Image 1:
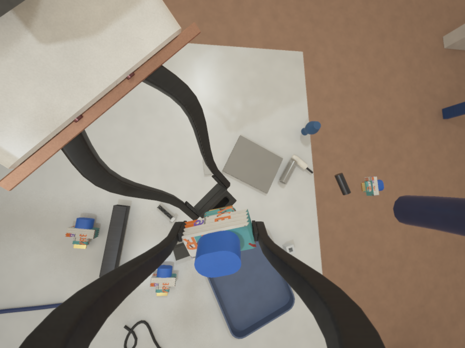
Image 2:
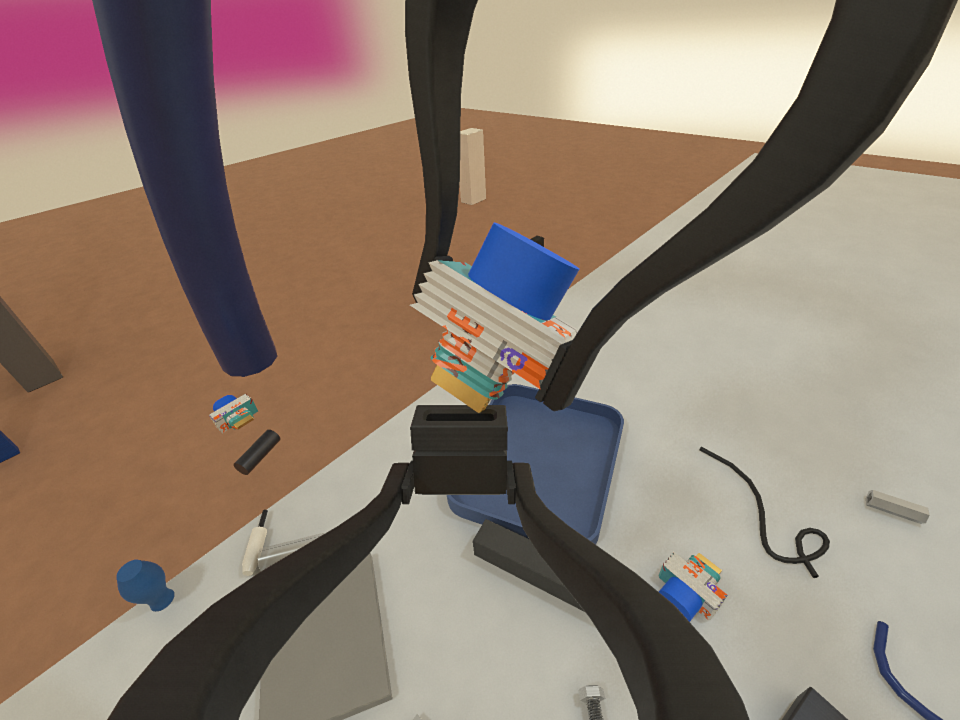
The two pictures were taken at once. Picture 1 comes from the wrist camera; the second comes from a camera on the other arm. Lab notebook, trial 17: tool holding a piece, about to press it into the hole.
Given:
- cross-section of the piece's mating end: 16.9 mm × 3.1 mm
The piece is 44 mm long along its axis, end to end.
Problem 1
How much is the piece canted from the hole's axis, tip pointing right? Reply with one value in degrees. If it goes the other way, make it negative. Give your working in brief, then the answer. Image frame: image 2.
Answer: Tip at [456, 395]
30 mm back along its center line: [508, 297]
If it were straight, that would be at [453, 285]
The difference has a component of 55.2 px right
At about 4.07 px/mm, that's 55.2 / 4.07 = 13.6 mm
Its back end leans asin(13.6 / 30) = 27° that way, so its tip points left
=> -27
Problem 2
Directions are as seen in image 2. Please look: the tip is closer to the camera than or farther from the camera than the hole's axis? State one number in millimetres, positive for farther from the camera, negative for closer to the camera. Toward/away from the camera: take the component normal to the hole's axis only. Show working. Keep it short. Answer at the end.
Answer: Image 2: tip at [456, 395], hole at [460, 414]
Image 1: tip at [221, 209], hole at [218, 208]
Let g be the gap along the axis, d the offset away from image 2's camera, and s the offset to the right in image 2
s ≈ -0.8 mm
In image 2 it looks 5.3 mm out along the axis: 0.87 g + 0.49 d = 5.3
In image 1 it looks 1.4 mm out along the axis: 0.43 g + 0.9 d + 0.09 s = 1.4
Solving: g = 7.1 mm, d = -1.7 mm
=> -1.7
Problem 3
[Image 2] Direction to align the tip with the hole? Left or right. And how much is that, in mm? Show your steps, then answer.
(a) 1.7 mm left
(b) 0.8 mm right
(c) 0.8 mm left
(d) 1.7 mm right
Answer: Tip at [456, 395], hole at [460, 414]
Gap along the axis ≈ 7.0 mm
Pushed straight in, it lands at [457, 418]
Its miss has a component of 3.0 px left
Scale that way ≈ 3.62 px/mm
Offset = 3.0 / 3.62 = 0.8 mm
=> b
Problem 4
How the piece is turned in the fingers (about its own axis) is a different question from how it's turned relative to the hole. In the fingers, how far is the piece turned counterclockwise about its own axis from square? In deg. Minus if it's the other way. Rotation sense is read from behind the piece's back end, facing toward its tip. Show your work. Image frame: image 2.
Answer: Across its tip, its midline runs from [432, 378] to [480, 411]
Square in the fingers, that would run from [437, 377] to [477, 413]
So it's rolled about 15° counterclockwise
=> 15
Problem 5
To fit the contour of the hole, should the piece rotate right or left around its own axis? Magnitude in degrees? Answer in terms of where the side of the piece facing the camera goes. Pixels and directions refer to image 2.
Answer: Right, 24°
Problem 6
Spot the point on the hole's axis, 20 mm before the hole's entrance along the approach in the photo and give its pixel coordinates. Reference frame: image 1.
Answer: [228, 218]
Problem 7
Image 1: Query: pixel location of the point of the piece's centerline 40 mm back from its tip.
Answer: [218, 258]
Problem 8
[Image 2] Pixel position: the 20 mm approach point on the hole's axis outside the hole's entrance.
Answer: [458, 347]
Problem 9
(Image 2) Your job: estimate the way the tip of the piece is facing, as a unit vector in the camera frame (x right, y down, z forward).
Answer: [-0.45, 0.83, 0.32]
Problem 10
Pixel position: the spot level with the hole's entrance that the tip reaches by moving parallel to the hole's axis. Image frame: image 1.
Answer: [218, 206]
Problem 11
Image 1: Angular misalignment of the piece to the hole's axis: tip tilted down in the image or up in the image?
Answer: Up
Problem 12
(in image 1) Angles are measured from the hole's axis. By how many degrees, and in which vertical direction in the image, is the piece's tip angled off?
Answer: 18° up
